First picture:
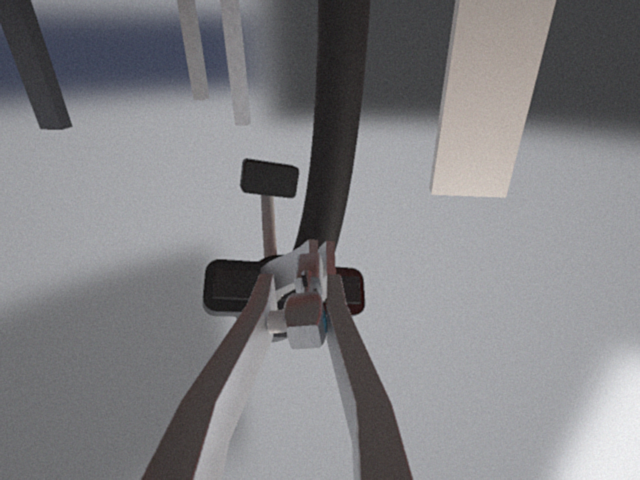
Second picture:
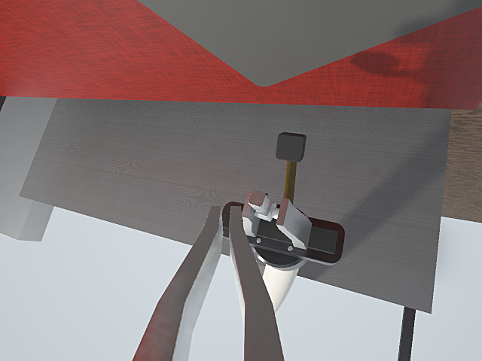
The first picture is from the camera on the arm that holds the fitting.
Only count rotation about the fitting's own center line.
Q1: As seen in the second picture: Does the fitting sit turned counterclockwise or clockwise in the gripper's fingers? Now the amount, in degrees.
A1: clockwise, 7°
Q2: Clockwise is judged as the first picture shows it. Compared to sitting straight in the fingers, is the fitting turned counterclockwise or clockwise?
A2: counterclockwise
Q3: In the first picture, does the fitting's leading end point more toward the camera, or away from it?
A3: away
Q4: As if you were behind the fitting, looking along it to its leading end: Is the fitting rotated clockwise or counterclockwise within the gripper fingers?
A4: counterclockwise
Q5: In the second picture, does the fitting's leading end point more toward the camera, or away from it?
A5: toward
